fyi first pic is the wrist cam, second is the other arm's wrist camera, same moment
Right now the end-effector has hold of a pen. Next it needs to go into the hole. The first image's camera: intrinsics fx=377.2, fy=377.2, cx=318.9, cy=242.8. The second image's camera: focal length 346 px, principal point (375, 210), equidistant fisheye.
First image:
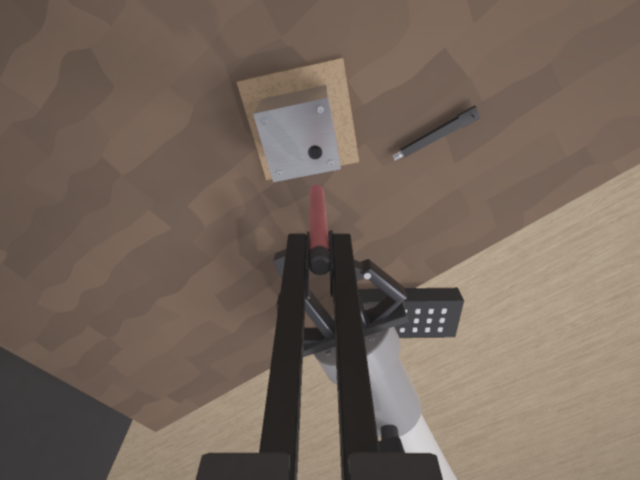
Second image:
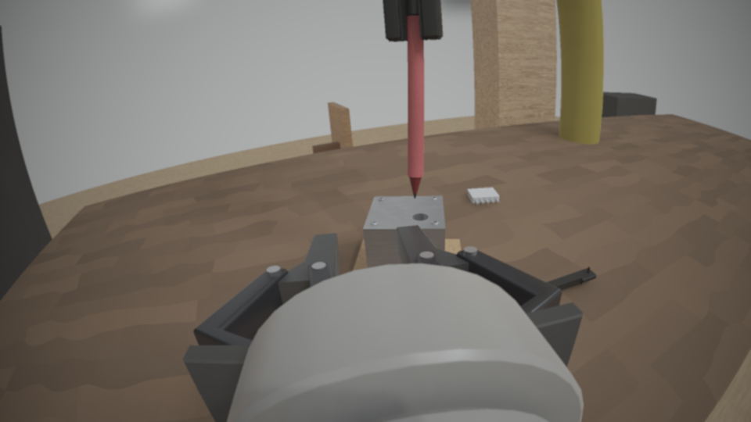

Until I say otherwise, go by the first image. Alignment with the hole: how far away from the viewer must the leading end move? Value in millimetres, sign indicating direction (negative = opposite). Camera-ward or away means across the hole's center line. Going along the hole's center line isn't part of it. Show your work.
The first image: leading end at (316, 185), hole at (315, 152)
The second image: leading end at (414, 198), hole at (420, 217)
Let g be the gap along the axis, d the offset away from the first image's camera, and s the offset to the right in the first image
s ≈ 1.1 mm
In the first image it looks 19.5 mm out along the axis: 0.33 g + 0.94 d - 0.01 s = 19.5
In the second image it looks 9.8 mm out along the axis: 0.89 g - 0.43 d - 0.12 s = 9.8
Solving: g = 18.1 mm, d = 14.4 mm
Final answer: -14.4
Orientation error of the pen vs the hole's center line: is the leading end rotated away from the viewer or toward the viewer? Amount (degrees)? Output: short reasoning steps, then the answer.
If it were straight, the pen would be seen about 24° from end-on
It's seen about 17° from end-on
Its back end leans 24 - 17 = 7° toward the viewer, so its leading end points away from the viewer
Final answer: Away, 7 degrees
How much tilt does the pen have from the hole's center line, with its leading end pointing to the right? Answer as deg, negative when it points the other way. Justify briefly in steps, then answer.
Leading end at (316, 185)
50 mm back along its center line: (317, 214)
If it were straight, that would be at (315, 226)
The difference has a component of 1.8 px to the right
At about 2.02 px/mm, that's 1.8 / 2.02 = 0.9 mm
Its back end leans asin(0.9 / 50) = 1° that way, so its leading end points to the left
Final answer: -1
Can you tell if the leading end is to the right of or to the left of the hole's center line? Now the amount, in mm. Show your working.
Leading end at (316, 185), hole at (315, 152)
Gap along the axis ≈ 18.1 mm
Pushed straight in, it lands at (316, 173)
Its miss has a component of 1.8 px to the right
Scale that way ≈ 1.56 px/mm
Offset = 1.8 / 1.56 = 1.2 mm
Final answer: Right, 1.2 mm
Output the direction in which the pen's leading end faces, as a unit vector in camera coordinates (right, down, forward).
[-0.02, -0.43, 0.90]
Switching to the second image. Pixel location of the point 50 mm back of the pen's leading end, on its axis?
(415, 101)
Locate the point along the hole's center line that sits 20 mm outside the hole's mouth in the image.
(419, 184)
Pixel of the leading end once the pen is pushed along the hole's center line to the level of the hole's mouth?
(415, 228)
